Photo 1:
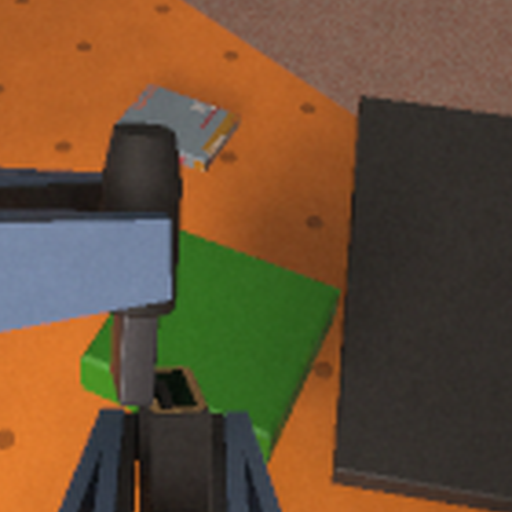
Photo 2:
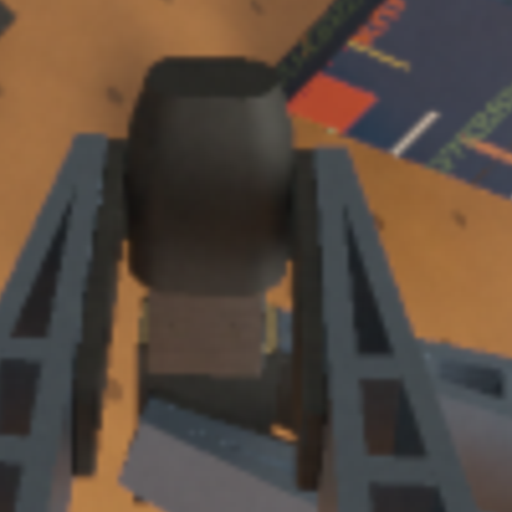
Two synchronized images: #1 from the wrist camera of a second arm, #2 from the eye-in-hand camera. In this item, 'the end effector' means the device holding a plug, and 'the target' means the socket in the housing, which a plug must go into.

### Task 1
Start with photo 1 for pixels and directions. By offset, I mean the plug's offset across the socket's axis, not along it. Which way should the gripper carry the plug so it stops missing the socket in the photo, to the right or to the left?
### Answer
It should carry it to the right.
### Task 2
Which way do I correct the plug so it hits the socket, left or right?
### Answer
right
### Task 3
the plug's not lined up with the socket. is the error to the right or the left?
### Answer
to the left
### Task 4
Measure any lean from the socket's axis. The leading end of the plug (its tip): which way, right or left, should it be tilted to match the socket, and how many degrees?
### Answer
Right, 4°
